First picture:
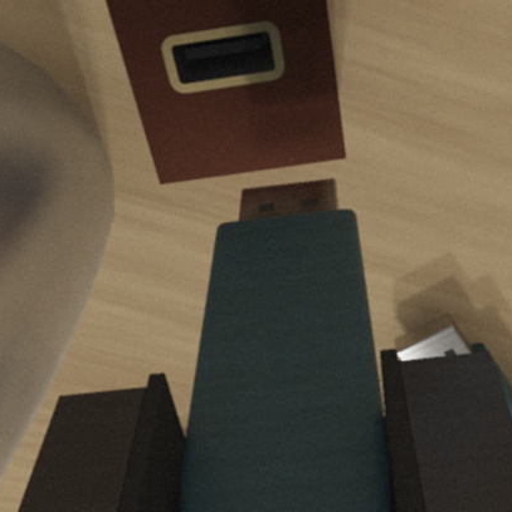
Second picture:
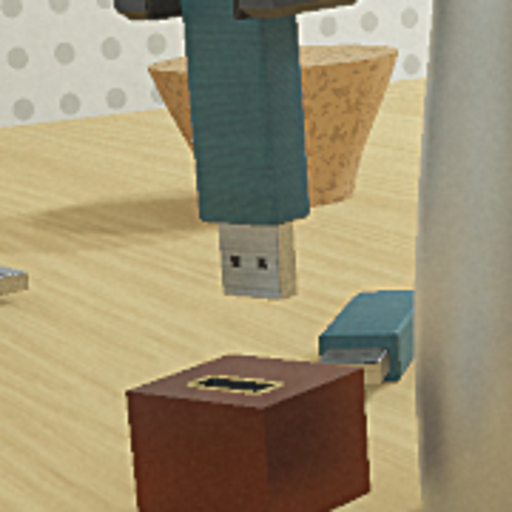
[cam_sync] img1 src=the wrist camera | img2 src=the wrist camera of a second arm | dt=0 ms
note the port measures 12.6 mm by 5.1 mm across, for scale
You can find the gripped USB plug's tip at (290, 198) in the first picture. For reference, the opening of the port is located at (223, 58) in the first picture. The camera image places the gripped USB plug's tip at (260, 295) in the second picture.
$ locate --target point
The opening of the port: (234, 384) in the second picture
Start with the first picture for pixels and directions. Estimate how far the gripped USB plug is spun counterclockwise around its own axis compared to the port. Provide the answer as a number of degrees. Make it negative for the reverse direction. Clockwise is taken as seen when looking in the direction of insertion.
-1.4

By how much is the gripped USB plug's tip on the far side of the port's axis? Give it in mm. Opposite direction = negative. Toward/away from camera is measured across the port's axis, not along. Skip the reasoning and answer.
13

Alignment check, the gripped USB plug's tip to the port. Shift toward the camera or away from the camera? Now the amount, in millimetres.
13 mm toward
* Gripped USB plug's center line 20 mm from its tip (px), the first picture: (290, 290)
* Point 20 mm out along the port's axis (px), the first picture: (210, 122)
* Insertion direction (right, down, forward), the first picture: [-0.02, -0.60, 0.80]
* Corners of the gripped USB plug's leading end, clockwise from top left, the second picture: (222, 295), (240, 290), (299, 295), (281, 301)
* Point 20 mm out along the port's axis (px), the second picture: (223, 254)
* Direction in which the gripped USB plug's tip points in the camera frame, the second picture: [0.06, 0.94, 0.33]
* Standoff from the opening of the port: 10 mm
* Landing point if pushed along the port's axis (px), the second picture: (265, 358)
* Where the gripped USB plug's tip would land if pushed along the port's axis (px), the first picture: (290, 162)
